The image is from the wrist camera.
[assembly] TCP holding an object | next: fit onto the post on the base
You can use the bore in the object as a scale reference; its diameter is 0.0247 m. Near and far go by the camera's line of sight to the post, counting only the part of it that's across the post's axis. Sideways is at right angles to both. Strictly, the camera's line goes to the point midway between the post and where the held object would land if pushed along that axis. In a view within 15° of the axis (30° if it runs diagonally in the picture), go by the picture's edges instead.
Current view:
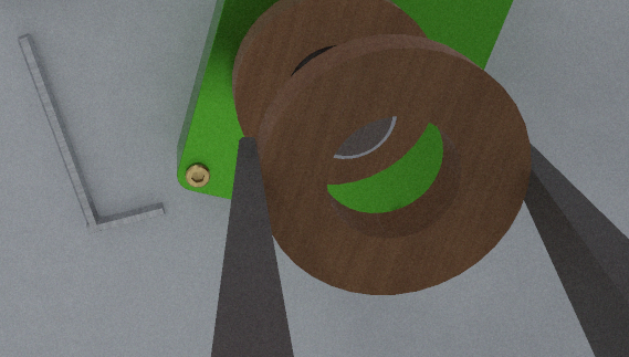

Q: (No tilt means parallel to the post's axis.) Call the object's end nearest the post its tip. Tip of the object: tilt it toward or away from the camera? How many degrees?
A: Toward, 2.1°
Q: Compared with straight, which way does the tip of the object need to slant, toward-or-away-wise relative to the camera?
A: Toward the camera
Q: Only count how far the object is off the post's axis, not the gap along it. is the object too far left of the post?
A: no
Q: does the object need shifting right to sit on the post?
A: no
